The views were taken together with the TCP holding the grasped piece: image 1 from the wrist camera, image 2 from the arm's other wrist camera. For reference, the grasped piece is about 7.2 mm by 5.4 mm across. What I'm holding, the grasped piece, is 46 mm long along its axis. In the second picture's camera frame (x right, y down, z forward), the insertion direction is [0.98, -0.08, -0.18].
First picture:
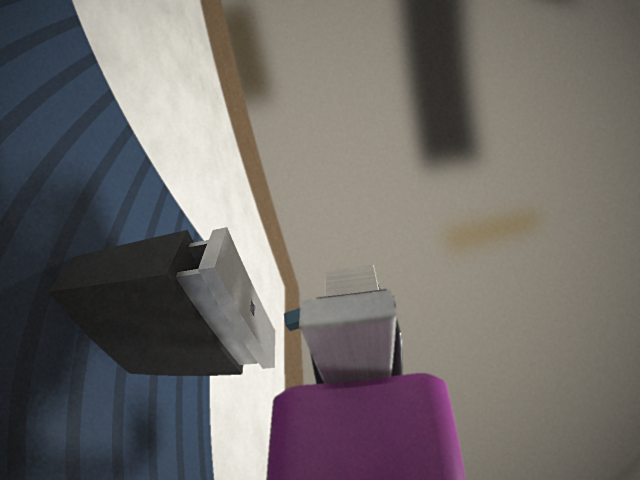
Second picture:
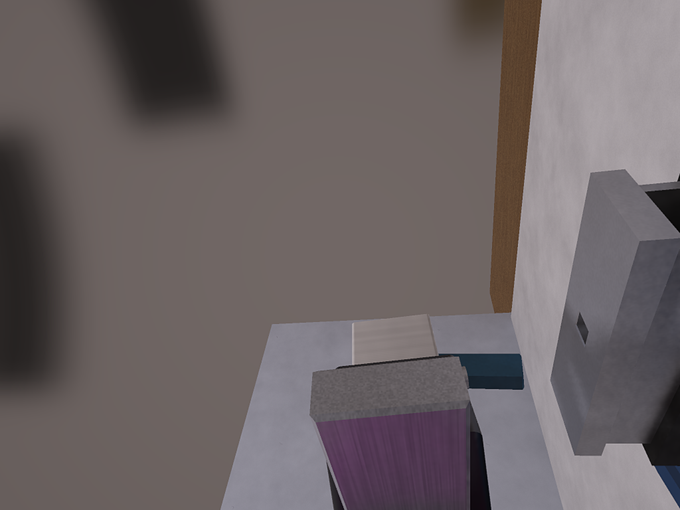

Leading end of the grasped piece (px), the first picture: (286, 322)
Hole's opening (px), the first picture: (253, 307)
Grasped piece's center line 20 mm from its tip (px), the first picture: (327, 308)
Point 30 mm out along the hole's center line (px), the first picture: (311, 298)
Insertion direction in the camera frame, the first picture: [-0.98, 0.19, 0.03]
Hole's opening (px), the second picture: (581, 328)
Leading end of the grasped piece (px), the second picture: (522, 371)
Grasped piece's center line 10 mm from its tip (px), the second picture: (481, 371)
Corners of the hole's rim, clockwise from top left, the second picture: (578, 310), (587, 331), (584, 345), (575, 324)
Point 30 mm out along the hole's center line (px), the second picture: (466, 332)
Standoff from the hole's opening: 17.7 mm
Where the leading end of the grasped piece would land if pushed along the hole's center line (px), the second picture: (597, 369)
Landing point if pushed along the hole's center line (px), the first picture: (250, 327)
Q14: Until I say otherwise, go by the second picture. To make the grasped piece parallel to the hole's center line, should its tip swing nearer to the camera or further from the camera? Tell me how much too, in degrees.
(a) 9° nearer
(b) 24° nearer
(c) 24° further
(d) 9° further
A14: d
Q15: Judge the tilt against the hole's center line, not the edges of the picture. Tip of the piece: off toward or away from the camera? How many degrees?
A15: Toward, 9°
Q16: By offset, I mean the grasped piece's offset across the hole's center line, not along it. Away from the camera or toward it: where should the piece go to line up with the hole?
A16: Away from it
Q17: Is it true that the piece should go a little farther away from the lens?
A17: Yes
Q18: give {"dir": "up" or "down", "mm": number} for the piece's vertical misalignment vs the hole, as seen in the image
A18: {"dir": "down", "mm": 10.6}
